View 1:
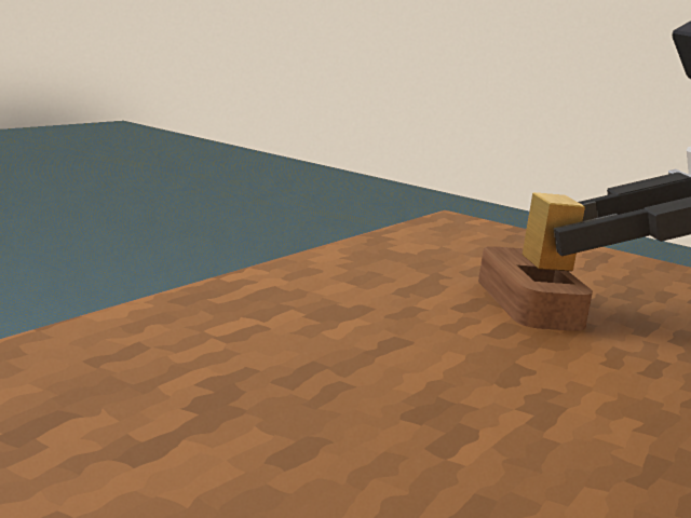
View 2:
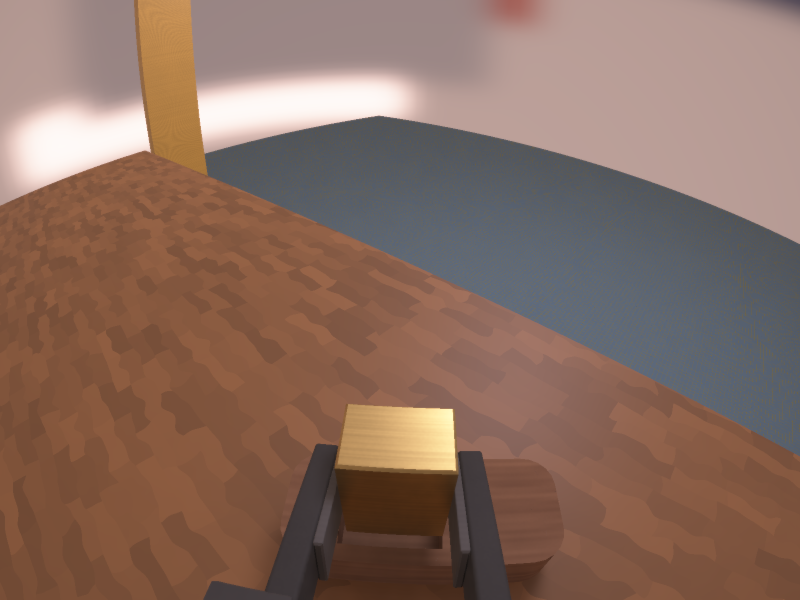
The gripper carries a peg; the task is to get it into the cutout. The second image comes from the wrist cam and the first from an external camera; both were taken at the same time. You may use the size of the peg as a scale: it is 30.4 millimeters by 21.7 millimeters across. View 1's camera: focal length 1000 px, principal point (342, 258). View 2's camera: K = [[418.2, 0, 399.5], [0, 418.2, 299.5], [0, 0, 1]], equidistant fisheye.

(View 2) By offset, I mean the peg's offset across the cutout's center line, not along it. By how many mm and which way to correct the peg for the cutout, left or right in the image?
1 mm left
